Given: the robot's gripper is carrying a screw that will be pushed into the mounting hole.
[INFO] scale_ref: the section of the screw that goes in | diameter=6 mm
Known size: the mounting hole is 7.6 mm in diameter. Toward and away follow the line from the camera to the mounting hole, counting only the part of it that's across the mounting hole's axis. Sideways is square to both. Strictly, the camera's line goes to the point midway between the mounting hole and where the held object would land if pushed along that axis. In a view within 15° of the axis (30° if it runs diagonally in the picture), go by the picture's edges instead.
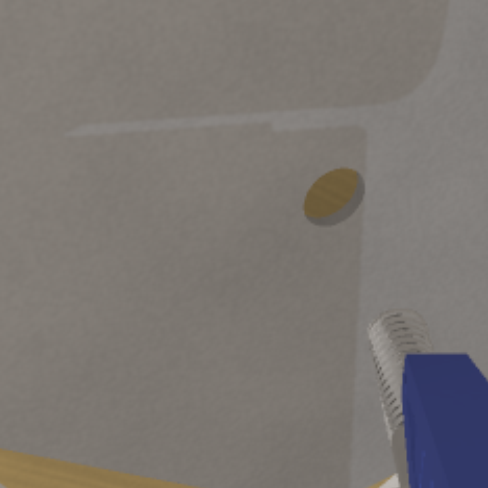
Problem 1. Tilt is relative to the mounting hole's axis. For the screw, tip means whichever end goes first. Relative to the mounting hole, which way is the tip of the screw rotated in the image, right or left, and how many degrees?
Right, 17 degrees

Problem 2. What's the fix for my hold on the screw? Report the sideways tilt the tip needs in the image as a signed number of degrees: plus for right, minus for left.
-17°

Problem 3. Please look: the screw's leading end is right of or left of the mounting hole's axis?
Left

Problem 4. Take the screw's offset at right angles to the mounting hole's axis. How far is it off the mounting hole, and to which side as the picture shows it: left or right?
4 mm to the left

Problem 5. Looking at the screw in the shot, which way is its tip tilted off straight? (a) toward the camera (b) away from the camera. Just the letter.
b

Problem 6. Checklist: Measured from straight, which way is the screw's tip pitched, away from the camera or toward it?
The tip is pitched 12° away from the camera.

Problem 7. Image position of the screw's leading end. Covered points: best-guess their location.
[396, 330]

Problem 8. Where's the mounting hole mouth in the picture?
[334, 197]

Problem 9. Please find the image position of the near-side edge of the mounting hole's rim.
[319, 178]

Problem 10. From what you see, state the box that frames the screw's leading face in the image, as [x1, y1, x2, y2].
[367, 306, 426, 352]

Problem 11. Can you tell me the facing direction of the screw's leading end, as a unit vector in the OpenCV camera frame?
[-0.06, -0.45, 0.89]

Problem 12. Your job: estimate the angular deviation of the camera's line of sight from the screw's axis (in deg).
43

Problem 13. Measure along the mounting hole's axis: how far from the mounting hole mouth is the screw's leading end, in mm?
19 mm

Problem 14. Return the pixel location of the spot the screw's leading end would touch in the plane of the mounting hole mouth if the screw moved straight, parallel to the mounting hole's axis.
[308, 217]

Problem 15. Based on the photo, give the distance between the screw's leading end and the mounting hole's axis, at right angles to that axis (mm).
4
